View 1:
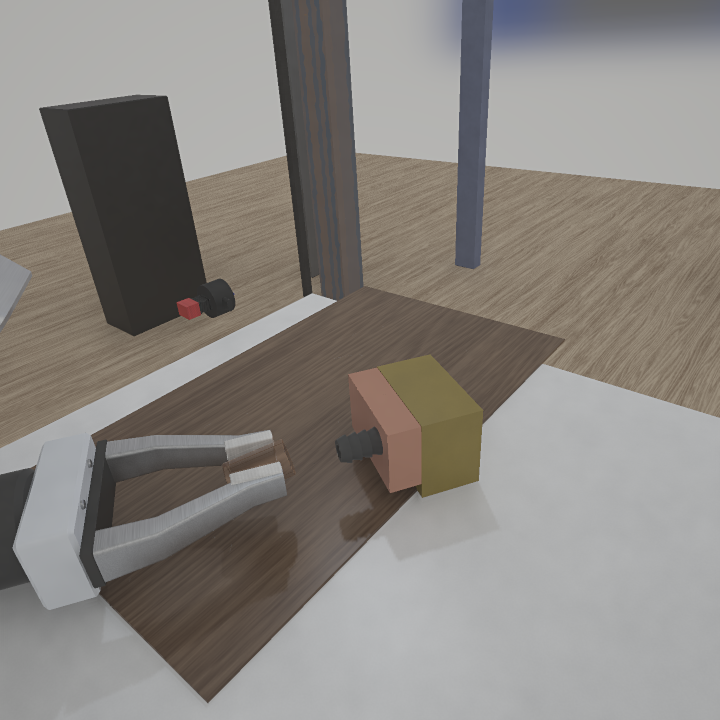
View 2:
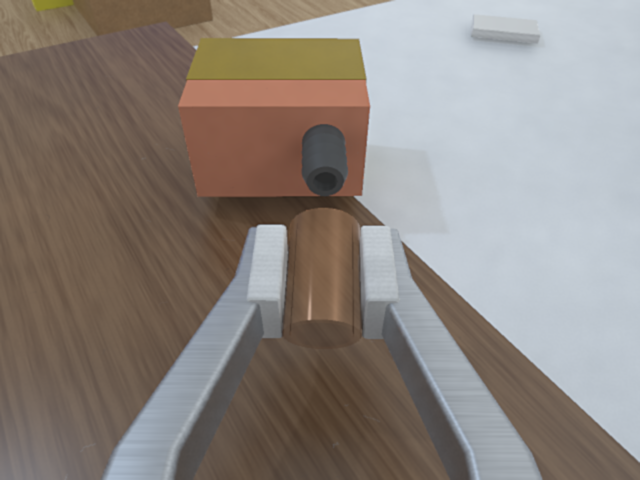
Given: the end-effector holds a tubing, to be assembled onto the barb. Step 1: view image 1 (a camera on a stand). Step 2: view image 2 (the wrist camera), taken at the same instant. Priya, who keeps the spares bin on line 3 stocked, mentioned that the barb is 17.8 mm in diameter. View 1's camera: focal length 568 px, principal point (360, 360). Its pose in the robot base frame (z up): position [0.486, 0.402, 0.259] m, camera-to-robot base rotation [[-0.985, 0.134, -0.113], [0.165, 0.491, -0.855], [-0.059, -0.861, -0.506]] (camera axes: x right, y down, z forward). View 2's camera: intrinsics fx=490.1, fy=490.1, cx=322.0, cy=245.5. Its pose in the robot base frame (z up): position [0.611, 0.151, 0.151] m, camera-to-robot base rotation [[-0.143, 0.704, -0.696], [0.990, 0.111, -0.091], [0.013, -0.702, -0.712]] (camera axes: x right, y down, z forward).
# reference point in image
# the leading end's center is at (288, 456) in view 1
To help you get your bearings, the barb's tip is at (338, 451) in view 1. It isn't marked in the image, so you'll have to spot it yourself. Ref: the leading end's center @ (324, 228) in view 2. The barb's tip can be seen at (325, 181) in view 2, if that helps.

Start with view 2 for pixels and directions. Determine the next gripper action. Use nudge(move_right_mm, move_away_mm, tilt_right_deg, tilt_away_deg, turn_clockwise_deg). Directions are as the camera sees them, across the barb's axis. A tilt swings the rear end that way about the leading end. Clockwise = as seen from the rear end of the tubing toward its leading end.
nudge(0.9, 4.9, 3, -13, 0)
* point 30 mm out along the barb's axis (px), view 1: (290, 464)
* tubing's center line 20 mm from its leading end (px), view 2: (323, 283)
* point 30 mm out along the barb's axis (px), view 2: (328, 238)
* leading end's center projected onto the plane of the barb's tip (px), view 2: (322, 171)
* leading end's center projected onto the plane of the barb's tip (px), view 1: (337, 443)
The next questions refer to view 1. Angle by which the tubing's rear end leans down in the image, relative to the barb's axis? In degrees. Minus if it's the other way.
8.1
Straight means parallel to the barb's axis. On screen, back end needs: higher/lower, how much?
Higher, 8.1°
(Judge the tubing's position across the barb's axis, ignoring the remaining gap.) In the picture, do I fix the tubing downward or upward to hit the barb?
Fix it downward in the picture.
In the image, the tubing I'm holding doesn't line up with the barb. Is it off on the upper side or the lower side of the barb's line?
upper
